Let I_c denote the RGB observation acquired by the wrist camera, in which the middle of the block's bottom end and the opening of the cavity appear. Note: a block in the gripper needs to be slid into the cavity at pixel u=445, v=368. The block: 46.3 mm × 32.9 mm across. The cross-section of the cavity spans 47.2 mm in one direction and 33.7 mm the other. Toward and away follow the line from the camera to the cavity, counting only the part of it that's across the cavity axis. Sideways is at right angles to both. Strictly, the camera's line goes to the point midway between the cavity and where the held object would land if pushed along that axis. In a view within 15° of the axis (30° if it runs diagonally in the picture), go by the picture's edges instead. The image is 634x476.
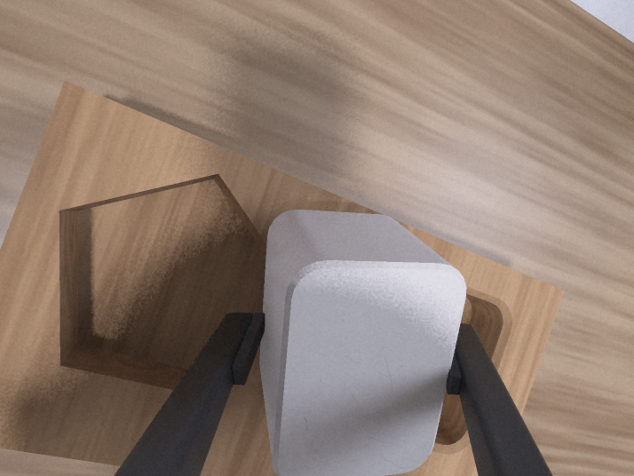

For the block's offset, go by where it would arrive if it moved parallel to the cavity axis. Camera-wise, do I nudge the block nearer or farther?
farther

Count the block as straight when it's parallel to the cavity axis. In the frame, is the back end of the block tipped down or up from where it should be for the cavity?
down

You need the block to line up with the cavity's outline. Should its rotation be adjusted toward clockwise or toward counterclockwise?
It should be adjusted toward clockwise.
